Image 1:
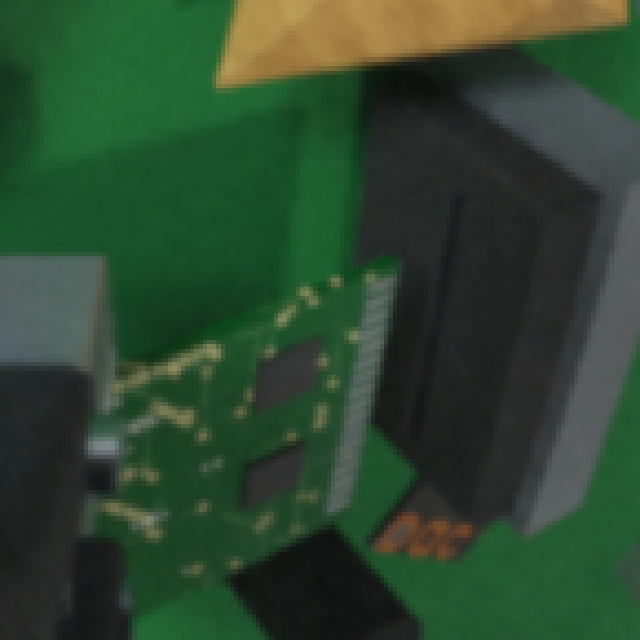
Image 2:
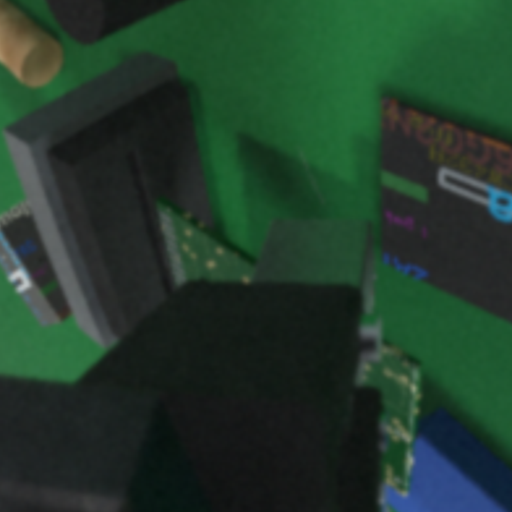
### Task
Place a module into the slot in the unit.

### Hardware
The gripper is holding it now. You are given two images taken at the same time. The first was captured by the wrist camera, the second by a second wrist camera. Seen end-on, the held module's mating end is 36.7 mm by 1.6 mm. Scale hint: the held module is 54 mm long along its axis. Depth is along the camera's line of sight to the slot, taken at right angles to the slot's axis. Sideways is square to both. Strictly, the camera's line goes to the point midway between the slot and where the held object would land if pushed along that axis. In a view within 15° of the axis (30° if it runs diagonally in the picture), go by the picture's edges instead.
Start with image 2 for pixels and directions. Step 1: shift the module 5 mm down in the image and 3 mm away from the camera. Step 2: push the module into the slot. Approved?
No. That move goes the wrong way. Tilt the module's rear end 4° up in the image, pivoting on its leading end. Shift the module 5 mm up in the image and 3 mm away from the camera. Then guide it straight in.
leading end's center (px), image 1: (369, 395)
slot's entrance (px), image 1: (432, 325)
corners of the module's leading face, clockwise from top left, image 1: (390, 253), (401, 262), (349, 512), (341, 504)
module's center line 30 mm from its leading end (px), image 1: (132, 505)
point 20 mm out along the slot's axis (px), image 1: (292, 386)
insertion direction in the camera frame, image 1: [0.88, -0.28, 0.39]
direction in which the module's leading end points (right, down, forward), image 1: [0.85, -0.27, 0.46]
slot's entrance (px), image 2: (152, 229)
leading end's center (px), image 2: (177, 274)
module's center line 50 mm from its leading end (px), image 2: (390, 424)
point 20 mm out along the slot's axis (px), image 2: (220, 270)
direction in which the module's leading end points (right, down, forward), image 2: [-0.79, -0.39, 0.47]
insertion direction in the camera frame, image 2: [-0.82, -0.33, 0.46]
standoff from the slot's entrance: 14 mm
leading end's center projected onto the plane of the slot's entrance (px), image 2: (132, 245)
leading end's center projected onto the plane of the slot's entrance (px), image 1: (464, 351)
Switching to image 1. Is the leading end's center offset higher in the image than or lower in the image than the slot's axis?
lower
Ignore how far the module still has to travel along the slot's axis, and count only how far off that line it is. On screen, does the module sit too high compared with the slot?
No
